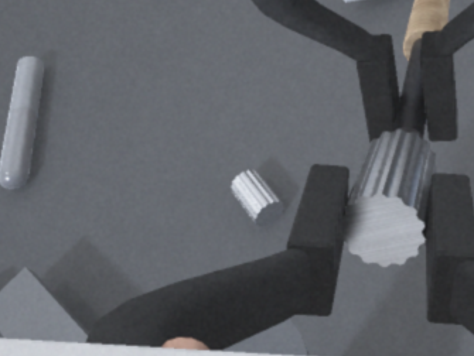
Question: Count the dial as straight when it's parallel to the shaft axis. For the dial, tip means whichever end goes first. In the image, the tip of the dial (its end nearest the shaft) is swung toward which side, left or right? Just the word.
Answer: right
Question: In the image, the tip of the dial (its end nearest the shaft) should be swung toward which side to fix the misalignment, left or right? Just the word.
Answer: left
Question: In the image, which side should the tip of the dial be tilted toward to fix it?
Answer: Left
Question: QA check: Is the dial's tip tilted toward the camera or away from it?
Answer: The tip is tilted 3.0° away from the camera.
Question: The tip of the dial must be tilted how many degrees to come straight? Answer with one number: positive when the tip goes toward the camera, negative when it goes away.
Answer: +3.0°
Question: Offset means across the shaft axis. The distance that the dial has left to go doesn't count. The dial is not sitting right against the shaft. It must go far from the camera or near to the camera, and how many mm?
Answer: Far from the camera, by 2 mm.
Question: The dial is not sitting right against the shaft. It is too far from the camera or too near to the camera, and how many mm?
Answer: Too near to the camera, by 2 mm.
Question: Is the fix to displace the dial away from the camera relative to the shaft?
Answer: Yes
